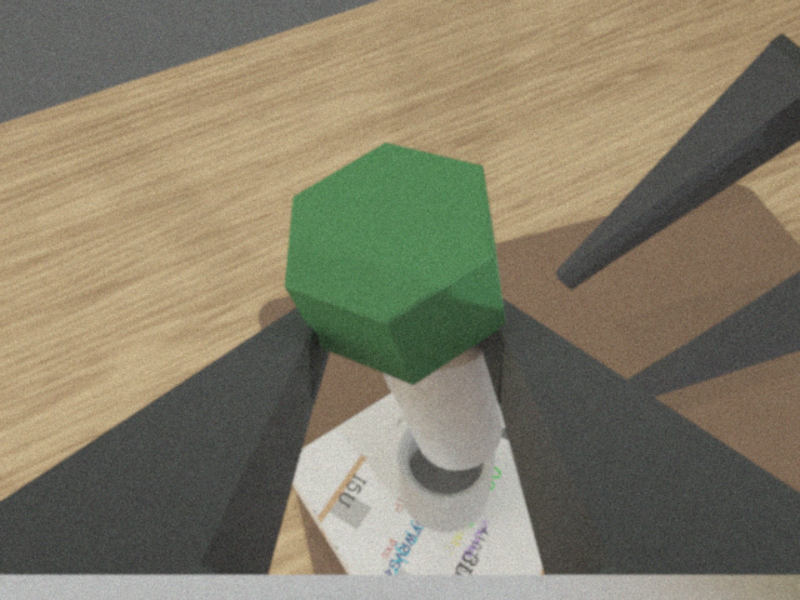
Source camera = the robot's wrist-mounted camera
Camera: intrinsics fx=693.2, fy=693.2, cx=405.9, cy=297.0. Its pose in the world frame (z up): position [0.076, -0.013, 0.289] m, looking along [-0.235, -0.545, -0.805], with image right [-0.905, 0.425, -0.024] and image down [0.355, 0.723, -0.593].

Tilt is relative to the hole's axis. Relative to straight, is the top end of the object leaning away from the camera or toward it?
It leans 3 degrees toward the camera.
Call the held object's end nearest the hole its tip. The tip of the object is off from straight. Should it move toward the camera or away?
toward
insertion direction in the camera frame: [0.02, 0.59, 0.80]
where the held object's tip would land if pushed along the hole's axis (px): [454, 473]
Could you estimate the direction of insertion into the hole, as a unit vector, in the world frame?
[0.00, 0.00, -1.00]
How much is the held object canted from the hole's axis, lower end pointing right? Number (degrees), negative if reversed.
10
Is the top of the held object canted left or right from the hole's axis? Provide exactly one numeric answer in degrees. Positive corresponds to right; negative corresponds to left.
-10
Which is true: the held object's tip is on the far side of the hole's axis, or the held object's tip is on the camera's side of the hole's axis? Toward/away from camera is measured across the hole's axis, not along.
camera's side
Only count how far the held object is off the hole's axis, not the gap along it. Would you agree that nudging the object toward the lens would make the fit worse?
Yes
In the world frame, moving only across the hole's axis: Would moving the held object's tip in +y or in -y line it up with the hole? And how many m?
-y, 0.008 m
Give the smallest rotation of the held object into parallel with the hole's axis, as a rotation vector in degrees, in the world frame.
[-3, -10, 0]
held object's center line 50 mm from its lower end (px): [430, 349]
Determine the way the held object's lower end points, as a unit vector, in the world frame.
[-0.18, 0.04, -0.98]
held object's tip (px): [458, 428]
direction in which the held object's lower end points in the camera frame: [0.20, 0.55, 0.81]
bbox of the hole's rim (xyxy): [407, 419, 485, 492]
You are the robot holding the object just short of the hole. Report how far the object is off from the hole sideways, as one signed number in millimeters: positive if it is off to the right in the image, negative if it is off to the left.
+3 mm
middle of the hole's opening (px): [446, 454]
